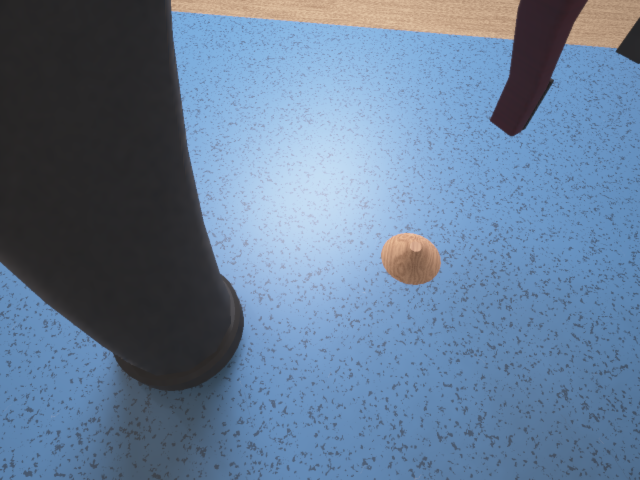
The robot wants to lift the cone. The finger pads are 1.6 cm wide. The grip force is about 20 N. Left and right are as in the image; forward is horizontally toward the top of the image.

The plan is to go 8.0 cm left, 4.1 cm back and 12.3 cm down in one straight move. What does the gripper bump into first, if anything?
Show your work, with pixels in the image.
Path of the gripper's tip: (573, 87) to (404, 253)
Height above the table: 13.6 cm to 1.3 cm
Nothing is in the way.
Answer: Nothing
